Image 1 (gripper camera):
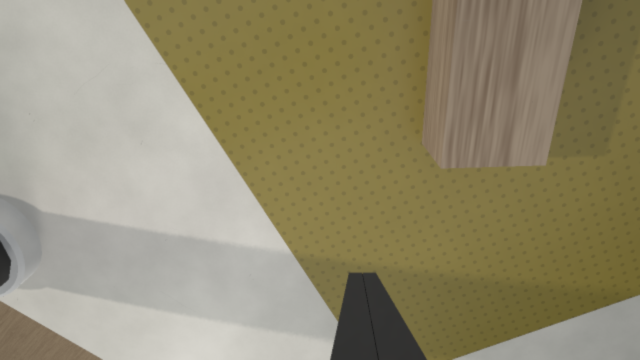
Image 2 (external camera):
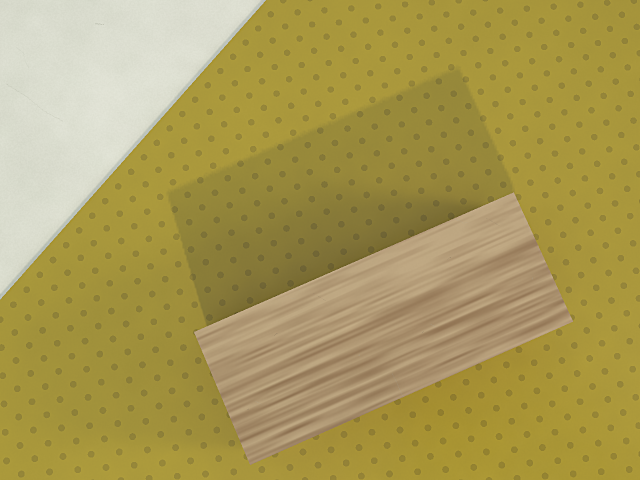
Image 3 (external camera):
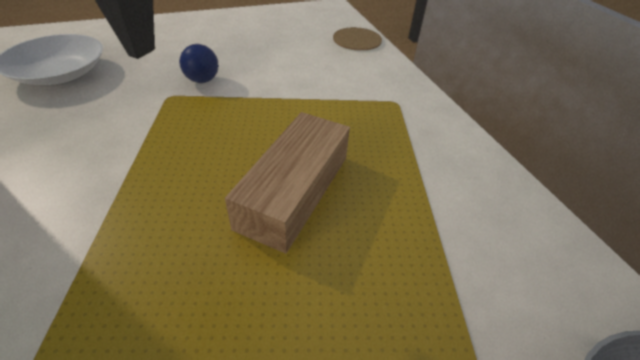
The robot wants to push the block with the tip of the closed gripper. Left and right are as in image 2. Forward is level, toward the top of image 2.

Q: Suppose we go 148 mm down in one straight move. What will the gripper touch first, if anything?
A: Nothing
